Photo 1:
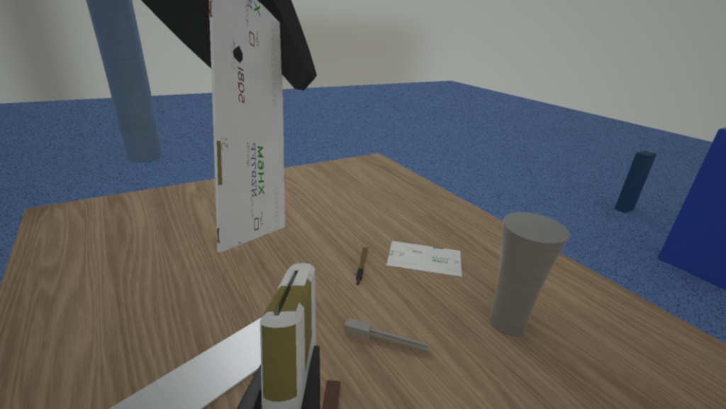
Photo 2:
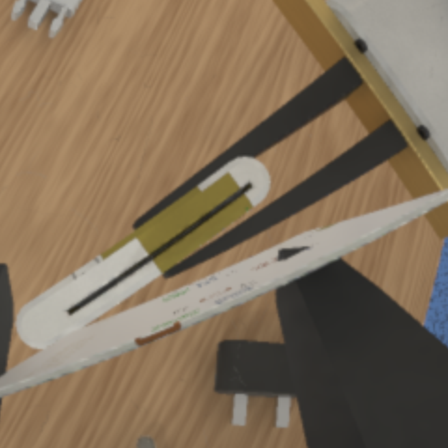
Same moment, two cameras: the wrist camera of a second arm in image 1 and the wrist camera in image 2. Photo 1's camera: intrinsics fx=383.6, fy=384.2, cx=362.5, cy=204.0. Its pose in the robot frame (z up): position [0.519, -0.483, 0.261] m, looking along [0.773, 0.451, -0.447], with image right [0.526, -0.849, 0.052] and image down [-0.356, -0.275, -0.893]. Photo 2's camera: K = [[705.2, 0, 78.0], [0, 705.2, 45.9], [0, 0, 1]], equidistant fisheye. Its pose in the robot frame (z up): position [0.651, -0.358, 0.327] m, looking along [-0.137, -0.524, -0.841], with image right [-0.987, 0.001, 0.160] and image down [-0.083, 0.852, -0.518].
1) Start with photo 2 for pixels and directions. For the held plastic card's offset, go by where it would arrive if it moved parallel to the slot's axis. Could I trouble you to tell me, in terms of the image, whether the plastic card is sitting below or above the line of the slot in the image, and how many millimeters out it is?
Below, 8.3 mm

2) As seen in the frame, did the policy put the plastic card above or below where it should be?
Below

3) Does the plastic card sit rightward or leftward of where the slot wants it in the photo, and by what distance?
Rightward, 6.8 mm

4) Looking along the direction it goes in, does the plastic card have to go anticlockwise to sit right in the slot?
Yes

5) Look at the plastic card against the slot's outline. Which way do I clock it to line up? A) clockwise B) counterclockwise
B

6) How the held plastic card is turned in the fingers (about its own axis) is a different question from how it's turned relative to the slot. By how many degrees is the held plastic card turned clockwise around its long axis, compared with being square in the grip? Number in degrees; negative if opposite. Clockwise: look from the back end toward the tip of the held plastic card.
-20
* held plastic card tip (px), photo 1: (257, 237)
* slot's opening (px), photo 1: (288, 288)
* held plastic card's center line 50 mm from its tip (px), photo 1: (254, 99)
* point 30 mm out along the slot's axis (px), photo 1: (286, 209)
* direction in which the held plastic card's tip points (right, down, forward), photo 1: [0.00, 1.00, 0.09]
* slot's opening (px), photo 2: (160, 250)
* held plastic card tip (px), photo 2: (191, 285)
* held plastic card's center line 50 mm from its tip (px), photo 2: (198, 296)
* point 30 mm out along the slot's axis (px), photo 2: (157, 247)
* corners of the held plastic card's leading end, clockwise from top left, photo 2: (79, 328), (298, 234), (300, 238), (80, 332)
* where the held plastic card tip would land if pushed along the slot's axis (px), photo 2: (189, 283)
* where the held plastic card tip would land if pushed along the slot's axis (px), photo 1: (258, 289)
